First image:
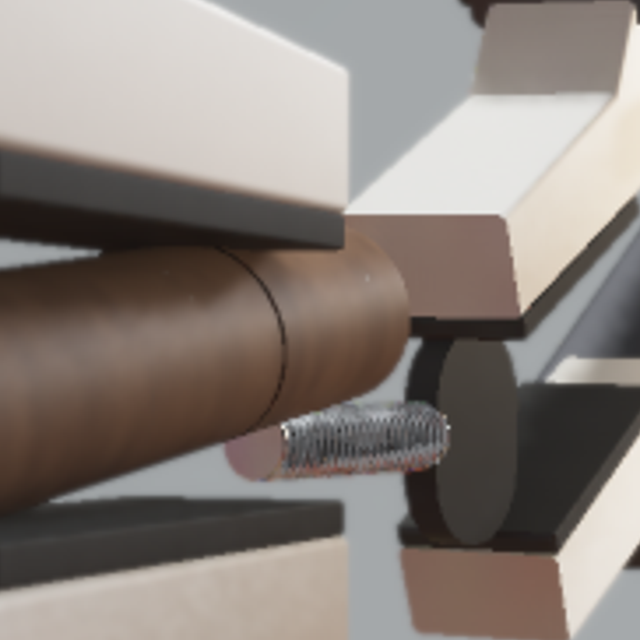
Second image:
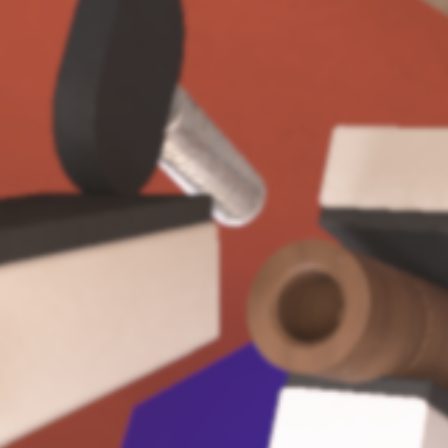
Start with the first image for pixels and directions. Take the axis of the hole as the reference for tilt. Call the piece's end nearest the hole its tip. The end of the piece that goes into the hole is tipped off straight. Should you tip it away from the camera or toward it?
toward

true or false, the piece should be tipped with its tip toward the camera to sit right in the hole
true

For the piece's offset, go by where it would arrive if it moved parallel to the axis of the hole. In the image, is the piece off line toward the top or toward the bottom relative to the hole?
Toward the bottom

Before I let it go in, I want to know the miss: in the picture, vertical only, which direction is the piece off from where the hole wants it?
Down

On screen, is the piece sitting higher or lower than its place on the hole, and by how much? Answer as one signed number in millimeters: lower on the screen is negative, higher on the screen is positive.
-7 mm

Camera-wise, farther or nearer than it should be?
Farther

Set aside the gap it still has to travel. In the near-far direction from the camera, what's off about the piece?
It's too far from the camera.

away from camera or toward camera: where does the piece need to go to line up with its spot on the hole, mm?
toward camera, 10 mm

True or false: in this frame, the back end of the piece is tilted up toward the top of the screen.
False
